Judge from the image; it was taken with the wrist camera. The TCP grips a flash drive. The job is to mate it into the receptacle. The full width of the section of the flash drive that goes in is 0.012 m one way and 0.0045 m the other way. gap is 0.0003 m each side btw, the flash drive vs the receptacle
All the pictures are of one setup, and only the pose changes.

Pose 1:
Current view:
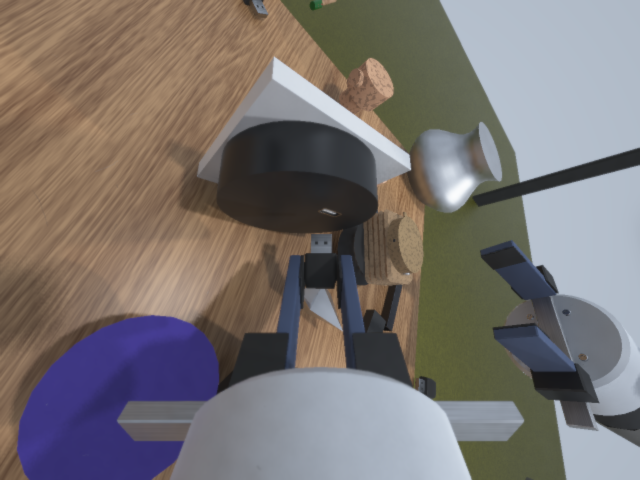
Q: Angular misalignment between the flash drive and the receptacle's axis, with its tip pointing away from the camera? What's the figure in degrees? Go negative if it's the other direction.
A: +1
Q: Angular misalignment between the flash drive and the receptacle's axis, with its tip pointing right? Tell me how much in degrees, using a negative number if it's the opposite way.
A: +1
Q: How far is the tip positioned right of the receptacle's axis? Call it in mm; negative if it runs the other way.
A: -5
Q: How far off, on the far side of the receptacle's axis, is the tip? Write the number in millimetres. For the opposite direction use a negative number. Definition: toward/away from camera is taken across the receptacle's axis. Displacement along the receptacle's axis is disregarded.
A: +5
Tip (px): (321, 234)
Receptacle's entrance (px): (330, 212)
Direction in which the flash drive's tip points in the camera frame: [0.02, -0.96, 0.28]

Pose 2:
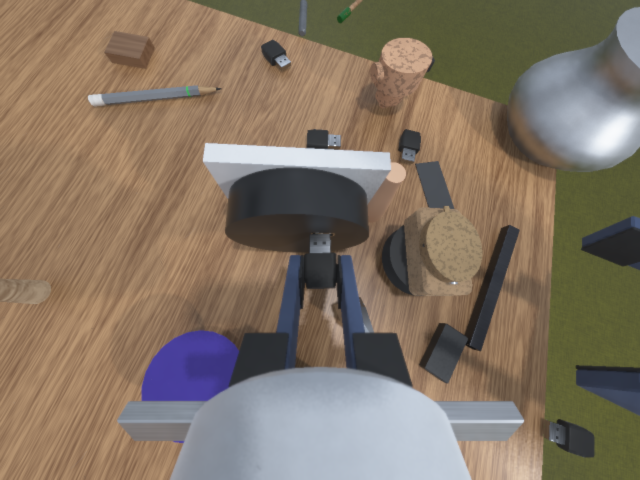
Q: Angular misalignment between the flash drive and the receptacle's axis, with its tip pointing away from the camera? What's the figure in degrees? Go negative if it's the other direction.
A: +1
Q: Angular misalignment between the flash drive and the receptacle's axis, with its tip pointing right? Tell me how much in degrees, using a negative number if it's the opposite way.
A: -1
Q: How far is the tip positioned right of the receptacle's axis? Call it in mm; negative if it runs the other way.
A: -2
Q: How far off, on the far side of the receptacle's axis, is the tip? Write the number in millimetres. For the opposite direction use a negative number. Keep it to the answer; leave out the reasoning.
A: -4
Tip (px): (319, 234)
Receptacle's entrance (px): (322, 234)
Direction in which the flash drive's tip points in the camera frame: [-0.02, -0.96, 0.28]
